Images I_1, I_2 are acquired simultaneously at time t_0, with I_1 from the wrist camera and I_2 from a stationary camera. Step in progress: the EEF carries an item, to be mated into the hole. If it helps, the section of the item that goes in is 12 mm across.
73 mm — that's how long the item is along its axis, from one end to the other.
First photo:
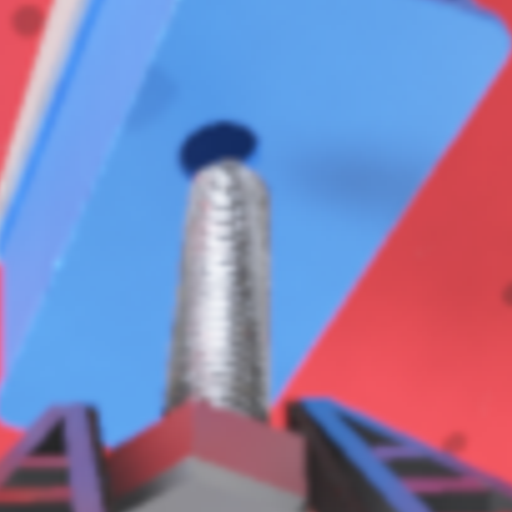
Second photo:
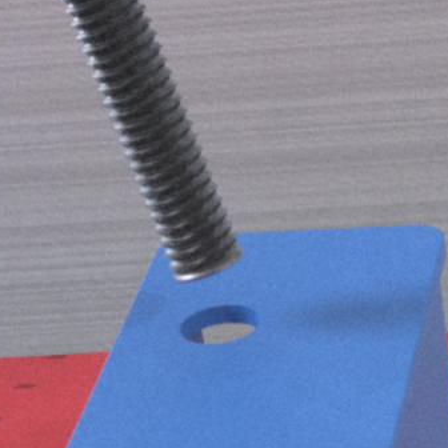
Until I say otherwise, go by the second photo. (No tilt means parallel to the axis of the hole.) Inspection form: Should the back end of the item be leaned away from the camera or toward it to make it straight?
The back end should be leaned 11° toward the camera.
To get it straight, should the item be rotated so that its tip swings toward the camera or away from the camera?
Away from the camera
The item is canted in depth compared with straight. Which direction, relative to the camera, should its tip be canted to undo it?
Away from the camera
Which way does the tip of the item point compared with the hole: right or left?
Right
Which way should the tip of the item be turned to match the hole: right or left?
Left
